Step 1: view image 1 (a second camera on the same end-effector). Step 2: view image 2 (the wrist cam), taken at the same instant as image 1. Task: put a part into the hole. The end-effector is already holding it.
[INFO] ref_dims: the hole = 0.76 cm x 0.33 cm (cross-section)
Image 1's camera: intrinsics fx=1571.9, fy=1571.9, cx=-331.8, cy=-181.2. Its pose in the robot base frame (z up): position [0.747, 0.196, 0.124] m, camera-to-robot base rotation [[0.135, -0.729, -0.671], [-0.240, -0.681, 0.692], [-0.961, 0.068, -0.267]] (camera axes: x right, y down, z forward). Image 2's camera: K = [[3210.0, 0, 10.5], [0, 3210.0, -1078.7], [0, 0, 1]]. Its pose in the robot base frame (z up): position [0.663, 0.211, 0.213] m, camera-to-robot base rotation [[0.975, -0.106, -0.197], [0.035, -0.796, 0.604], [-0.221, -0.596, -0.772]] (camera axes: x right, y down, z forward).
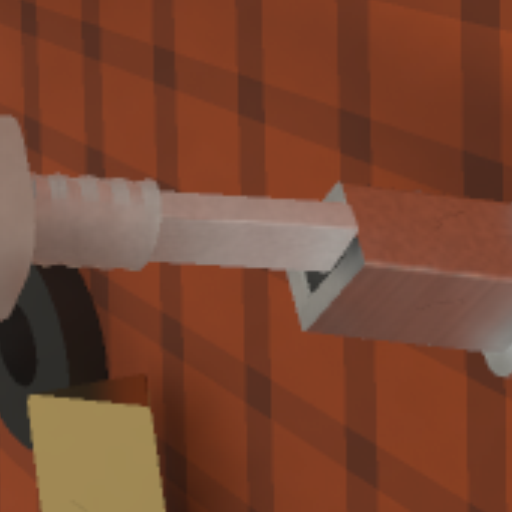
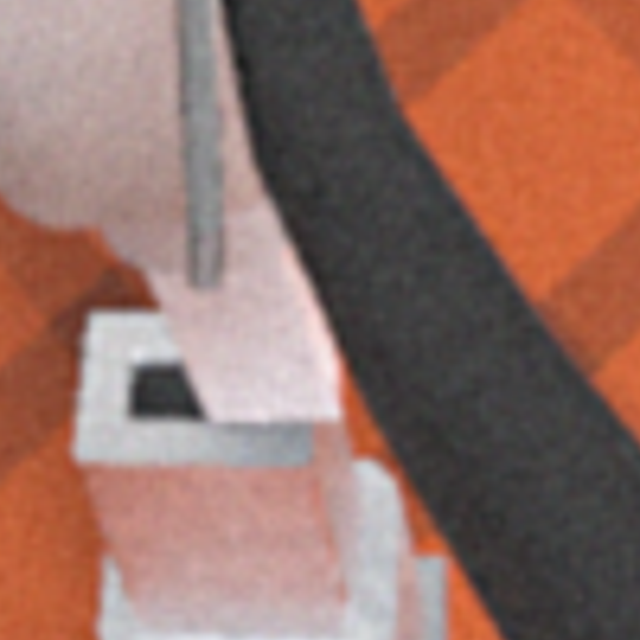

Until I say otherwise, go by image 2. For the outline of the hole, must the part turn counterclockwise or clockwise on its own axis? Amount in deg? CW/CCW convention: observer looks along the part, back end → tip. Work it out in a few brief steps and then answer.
Across its tip, its midline runs from (210, 398) to (341, 393)
Matched to the hole, that would run from (210, 396) to (341, 395)
So it's rolled about 2° counterclockwise
=> Clockwise, 2°
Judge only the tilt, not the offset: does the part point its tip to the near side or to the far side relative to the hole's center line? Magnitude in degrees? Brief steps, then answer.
Tip at (275, 396)
30 mm back along its center line: (146, 75)
If it were straight, that would be at (183, 60)
The difference has a component of 2.4 px to the near side
At about 18.32 px/mm, that's 2.4 / 18.32 = 0.1 mm
Its back end leans asin(0.1 / 30) = 0° that way
=> 0°
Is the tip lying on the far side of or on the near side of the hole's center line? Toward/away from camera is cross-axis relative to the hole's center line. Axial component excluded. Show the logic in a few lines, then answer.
Image 2: tip at (275, 396), hole at (197, 388)
Image 1: tip at (339, 238), hole at (321, 257)
Let g be the gap along the axis, d the offset away from image 2's camera, and s the offset to the right in image 2
s ≈ 3.8 mm
In image 2 it looks -1.6 mm out along the axis: 0.51 g + 0.86 d - 0.02 s = -1.6
In image 1 it looks -1.5 mm out along the axis: 0.89 g + 0.37 d - 0.28 s = -1.5
Solving: g = 0.3 mm, d = -2.0 mm
=> Near side
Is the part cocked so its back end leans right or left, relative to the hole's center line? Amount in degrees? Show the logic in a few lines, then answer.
Tip at (275, 396)
30 mm back along its center line: (146, 75)
If it were straight, that would be at (183, 60)
The difference has a component of 39.6 px left
At about 21.16 px/mm, that's 39.6 / 21.16 = 1.9 mm
Its back end leans asin(1.9 / 30) = 4° that way, so its tip points right
=> Left, 4°
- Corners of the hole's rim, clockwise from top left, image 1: (334, 219), (344, 252), (307, 295), (299, 262)
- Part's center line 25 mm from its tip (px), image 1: (59, 220)
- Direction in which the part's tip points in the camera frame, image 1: [1.00, 0.07, 0.05]
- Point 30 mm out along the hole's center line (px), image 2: (98, 54)
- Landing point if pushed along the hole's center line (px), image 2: (276, 399)
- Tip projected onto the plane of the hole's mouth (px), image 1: (343, 238)
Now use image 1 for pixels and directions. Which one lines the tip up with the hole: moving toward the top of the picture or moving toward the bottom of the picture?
Down
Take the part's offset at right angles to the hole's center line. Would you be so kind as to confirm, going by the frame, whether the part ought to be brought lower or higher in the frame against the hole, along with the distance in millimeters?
Lower, 1.9 mm
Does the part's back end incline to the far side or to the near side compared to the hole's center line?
Far side
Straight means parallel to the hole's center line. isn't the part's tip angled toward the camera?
yes
